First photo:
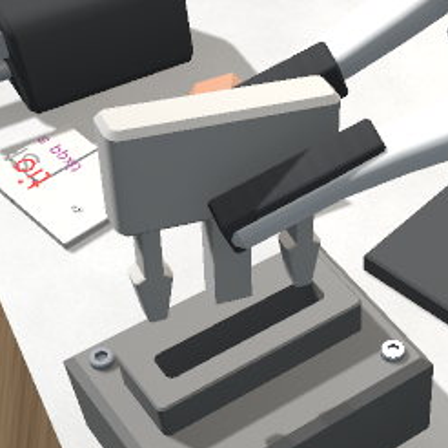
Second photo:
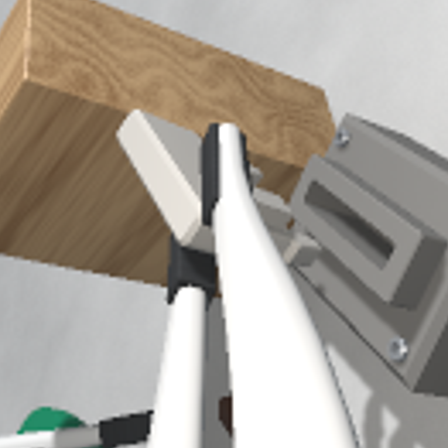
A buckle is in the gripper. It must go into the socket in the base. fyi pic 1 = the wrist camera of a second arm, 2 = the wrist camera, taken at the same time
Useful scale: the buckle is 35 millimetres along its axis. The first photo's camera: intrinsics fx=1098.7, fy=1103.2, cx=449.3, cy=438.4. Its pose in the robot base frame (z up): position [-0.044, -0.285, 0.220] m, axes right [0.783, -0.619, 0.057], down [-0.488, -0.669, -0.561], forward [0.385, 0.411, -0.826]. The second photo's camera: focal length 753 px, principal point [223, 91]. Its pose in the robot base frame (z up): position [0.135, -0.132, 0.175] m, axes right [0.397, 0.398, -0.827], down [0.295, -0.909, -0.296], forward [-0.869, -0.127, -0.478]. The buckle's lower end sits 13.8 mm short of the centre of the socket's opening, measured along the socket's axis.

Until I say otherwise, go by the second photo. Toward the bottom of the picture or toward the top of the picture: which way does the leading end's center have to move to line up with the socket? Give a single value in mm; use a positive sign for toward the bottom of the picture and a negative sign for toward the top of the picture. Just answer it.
-2.4

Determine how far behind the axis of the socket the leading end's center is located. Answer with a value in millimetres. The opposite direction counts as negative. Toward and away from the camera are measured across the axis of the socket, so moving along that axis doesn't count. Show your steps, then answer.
The second photo: leading end at [281, 214], socket at [345, 220]
The first photo: leading end at [228, 293], socket at [241, 326]
Let g be the gap along the axis, d the offset away from the second photo's camera, and s the offset downward in the second photo
s ≈ 2.4 mm
In the second photo it looks 13.1 mm out along the axis: 0.76 g + 0.64 d - 0.01 s = 13.1
In the first photo it looks 5.6 mm out along the axis: 0.65 g - 0.51 d - 0.56 s = 5.6
Solving: g = 13.9 mm, d = 4.0 mm
So: +4.0

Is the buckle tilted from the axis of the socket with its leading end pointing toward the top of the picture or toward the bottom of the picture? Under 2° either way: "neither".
Down

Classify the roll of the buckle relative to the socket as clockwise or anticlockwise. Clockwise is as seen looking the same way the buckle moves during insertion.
Clockwise

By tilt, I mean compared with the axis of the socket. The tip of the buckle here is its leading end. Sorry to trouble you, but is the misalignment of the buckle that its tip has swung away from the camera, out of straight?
Yes

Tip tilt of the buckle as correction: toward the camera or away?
As correction, the tip should be tilted 10° toward the camera.
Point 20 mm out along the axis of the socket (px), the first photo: [229, 247]
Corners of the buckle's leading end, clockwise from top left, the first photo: [139, 304], [301, 266], [312, 283], [149, 323]
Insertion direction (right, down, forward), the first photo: [-0.06, 0.56, 0.83]
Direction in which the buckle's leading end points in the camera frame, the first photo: [-0.11, 0.69, 0.72]
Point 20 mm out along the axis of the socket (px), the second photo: [271, 199]
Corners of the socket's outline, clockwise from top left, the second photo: [312, 177], [396, 244], [383, 272], [301, 201]
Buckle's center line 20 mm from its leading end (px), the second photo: [212, 190]
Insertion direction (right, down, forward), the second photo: [0.83, 0.30, 0.48]
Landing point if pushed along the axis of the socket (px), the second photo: [331, 228]
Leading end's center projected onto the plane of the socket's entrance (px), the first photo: [237, 346]
